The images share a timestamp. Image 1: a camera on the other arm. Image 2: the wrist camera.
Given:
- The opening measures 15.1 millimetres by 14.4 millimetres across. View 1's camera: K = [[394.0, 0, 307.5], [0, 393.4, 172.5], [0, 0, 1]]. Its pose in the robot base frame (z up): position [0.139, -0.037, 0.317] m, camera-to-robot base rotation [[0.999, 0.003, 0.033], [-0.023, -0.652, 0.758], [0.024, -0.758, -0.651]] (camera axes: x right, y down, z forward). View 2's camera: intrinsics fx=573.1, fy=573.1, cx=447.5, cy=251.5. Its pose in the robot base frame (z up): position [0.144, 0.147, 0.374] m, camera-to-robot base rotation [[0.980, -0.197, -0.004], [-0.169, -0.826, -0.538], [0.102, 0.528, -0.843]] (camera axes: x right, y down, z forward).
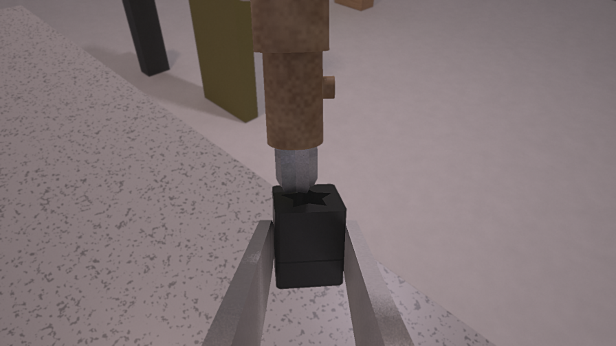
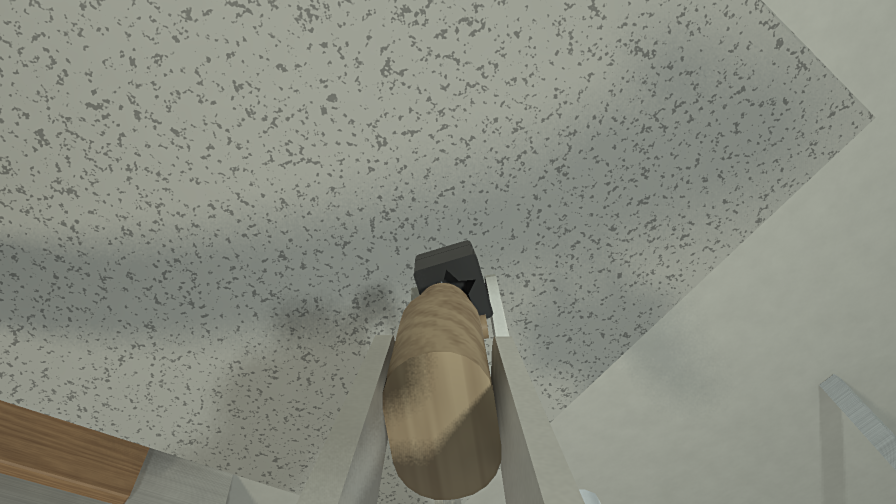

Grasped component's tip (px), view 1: (296,187)
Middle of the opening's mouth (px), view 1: (307,197)
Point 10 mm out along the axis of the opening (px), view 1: (307,164)
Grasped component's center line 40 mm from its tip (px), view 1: (292,40)
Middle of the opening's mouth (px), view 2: (453,294)
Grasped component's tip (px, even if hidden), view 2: (444,299)
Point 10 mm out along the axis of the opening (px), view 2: (455,304)
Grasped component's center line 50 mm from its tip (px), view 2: (443,369)
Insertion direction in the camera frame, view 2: [-0.03, -0.20, 0.98]
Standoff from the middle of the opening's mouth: 3.0 mm
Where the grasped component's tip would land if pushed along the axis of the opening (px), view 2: (444,296)
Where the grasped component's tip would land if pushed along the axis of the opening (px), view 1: (296,197)

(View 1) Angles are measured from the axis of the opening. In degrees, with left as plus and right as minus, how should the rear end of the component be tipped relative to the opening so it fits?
-2°

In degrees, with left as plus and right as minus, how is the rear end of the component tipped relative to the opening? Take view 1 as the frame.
+2°

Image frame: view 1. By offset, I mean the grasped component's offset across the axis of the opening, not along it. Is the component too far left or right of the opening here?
left

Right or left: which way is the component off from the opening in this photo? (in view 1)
It's off to the left.

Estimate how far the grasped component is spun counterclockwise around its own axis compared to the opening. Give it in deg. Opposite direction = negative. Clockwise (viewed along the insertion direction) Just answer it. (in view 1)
-8

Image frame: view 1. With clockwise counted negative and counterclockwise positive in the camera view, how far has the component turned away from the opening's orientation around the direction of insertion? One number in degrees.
-8°
